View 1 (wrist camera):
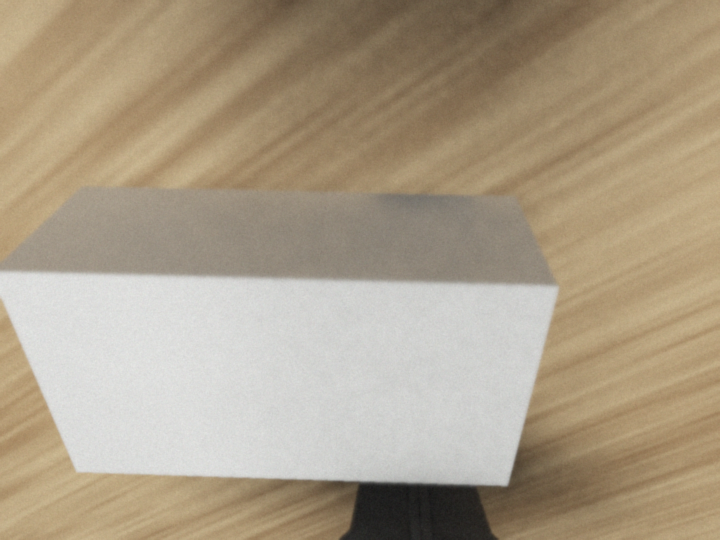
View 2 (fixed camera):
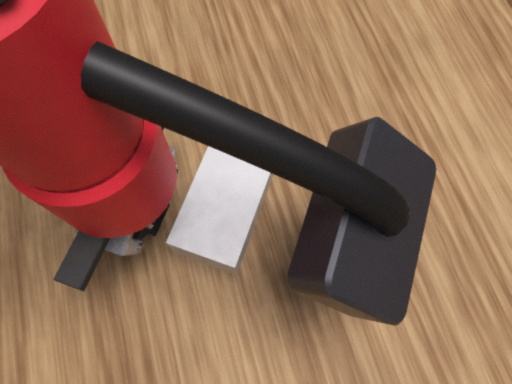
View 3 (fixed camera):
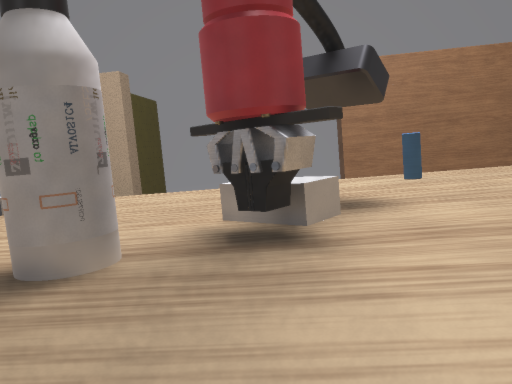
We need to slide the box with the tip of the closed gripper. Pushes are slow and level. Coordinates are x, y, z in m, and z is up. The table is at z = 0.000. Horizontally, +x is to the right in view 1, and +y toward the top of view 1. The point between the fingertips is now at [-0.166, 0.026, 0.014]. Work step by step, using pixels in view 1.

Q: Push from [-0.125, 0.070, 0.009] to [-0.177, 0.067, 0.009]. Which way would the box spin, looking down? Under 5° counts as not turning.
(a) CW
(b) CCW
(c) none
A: Center of mass: [294, 335]
Path: [679, 316] to [361, 321]
Looking along the push, its line passes 0.001 m left of the center of mass.
That leaves almost no lever to turn it.
Answer: c
